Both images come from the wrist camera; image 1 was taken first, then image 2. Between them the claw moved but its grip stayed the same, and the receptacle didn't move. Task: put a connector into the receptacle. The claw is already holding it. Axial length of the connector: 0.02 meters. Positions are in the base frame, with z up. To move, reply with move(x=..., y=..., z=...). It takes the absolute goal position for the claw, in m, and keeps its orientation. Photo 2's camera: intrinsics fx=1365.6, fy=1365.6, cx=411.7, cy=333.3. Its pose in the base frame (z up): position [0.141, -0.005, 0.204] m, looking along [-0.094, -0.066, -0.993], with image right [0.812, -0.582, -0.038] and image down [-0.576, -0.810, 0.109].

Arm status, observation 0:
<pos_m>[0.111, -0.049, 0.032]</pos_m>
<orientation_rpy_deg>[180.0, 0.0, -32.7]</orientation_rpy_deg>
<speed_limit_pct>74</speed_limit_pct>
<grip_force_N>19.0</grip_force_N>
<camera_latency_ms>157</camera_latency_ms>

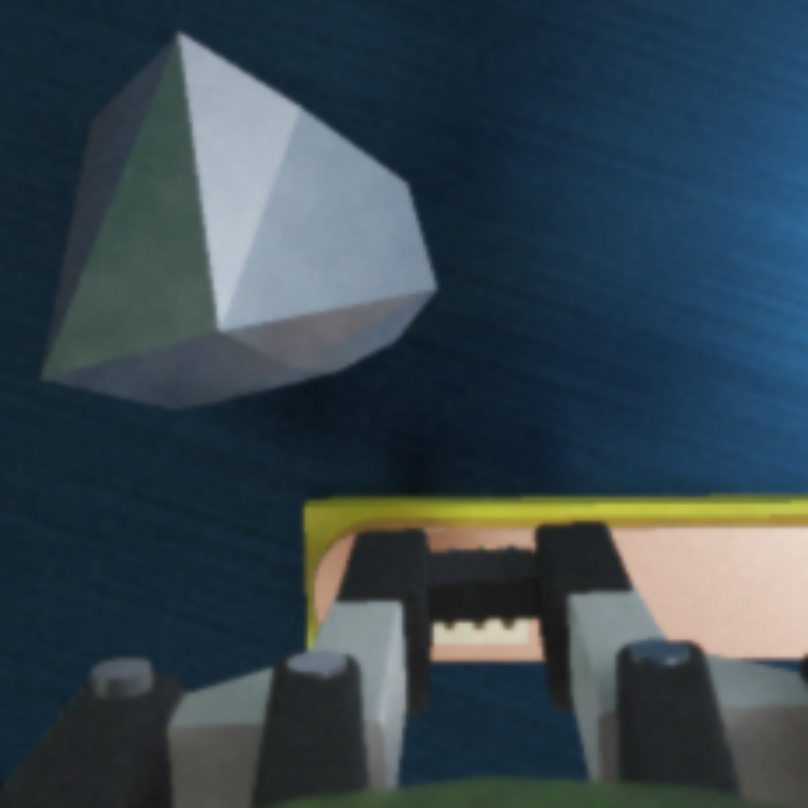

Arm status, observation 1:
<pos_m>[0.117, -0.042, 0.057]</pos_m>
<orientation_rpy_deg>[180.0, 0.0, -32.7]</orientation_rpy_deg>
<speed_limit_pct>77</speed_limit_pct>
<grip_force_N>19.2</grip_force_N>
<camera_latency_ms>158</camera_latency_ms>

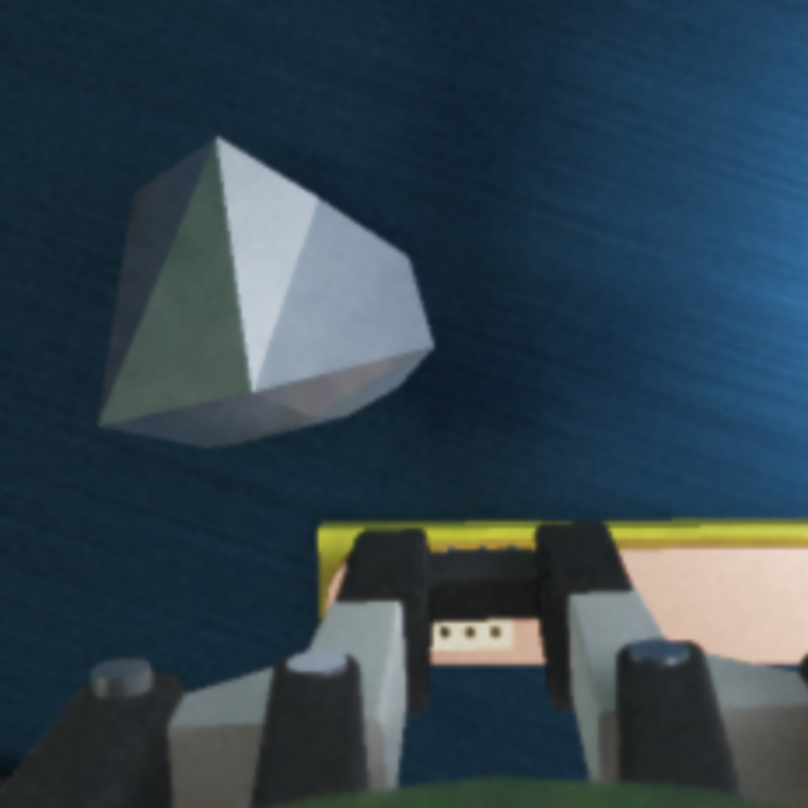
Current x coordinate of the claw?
0.117 m
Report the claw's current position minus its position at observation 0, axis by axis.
[0.006, 0.007, 0.025]
